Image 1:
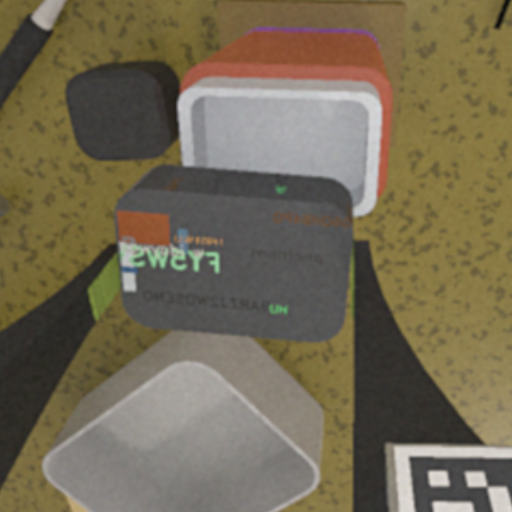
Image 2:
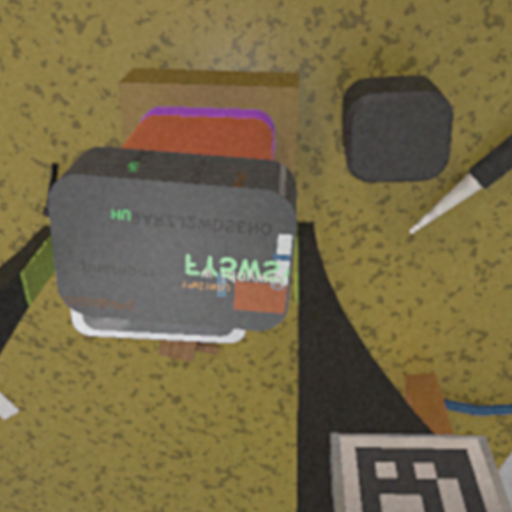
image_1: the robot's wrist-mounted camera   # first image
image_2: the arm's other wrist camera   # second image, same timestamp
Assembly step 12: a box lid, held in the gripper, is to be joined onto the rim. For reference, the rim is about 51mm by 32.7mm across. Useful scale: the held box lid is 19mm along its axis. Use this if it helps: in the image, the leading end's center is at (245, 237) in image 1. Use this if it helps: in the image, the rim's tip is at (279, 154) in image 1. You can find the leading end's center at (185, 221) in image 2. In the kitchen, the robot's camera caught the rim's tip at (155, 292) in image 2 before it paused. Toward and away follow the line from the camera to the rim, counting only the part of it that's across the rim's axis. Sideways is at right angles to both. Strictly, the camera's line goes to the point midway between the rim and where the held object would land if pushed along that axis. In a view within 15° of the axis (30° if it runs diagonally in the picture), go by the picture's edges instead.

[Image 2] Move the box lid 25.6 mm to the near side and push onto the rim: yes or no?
No. That move goes the wrong way. Roll the box lid 3° counterclockwise, as seen from its tail end. Shift the box lid 25.6 mm to the far side. Then slide it straight on.

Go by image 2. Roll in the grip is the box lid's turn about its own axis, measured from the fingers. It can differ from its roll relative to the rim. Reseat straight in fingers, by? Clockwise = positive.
-6°

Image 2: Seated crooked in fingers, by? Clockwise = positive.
+6°
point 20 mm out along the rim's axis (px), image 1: (269, 180)
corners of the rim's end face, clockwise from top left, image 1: (176, 87), (383, 92), (374, 216), (186, 209)
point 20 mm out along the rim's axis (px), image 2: (139, 337)
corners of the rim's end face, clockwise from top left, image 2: (60, 238), (245, 246), (245, 343), (74, 334)
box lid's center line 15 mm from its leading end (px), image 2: (174, 249)
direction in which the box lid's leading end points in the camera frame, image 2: [0.07, -0.45, 0.89]
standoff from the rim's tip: 0.8 mm
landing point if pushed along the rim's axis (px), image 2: (185, 219)
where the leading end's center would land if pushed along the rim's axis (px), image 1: (246, 236)
